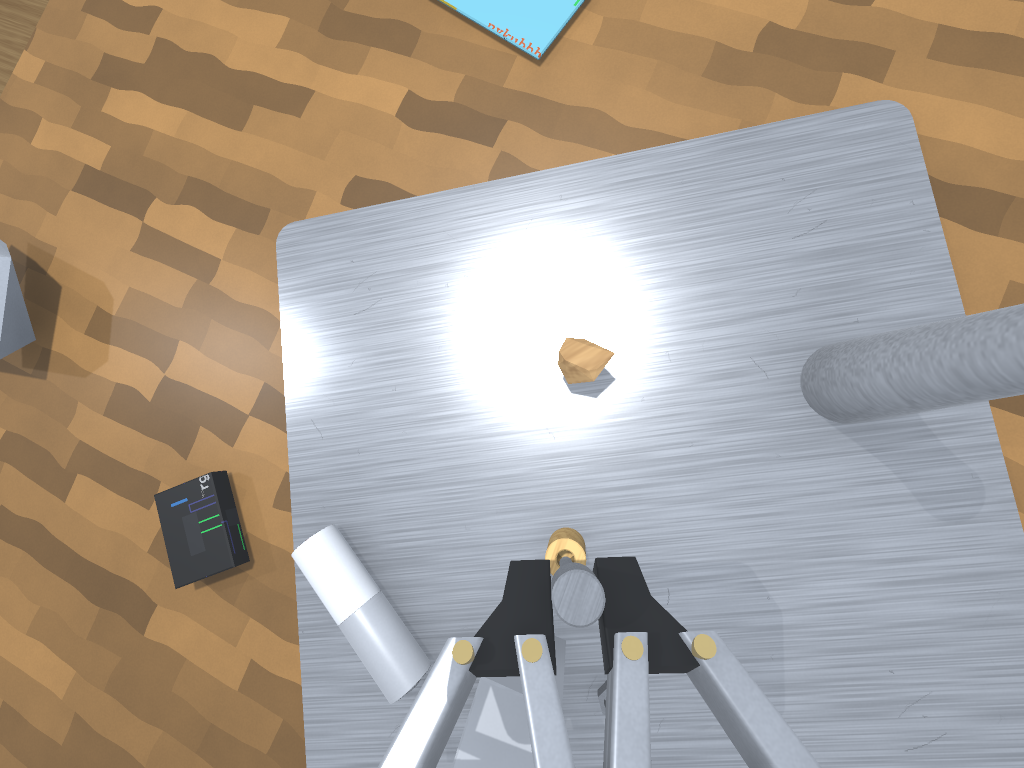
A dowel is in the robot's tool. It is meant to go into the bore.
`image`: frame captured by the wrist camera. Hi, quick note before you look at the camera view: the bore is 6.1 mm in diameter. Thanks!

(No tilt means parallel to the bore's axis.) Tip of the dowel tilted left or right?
Left

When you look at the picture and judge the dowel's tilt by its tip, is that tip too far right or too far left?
The tip is too far left.

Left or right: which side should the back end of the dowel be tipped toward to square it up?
Left

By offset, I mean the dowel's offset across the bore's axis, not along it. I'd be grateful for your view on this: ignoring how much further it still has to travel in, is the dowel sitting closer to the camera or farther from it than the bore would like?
farther

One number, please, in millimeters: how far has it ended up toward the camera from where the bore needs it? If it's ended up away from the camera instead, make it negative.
-1 mm

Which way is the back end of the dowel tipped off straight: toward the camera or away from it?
The back end is tipped toward the camera.

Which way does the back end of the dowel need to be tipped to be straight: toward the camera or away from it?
The back end needs to be tipped away from the camera.
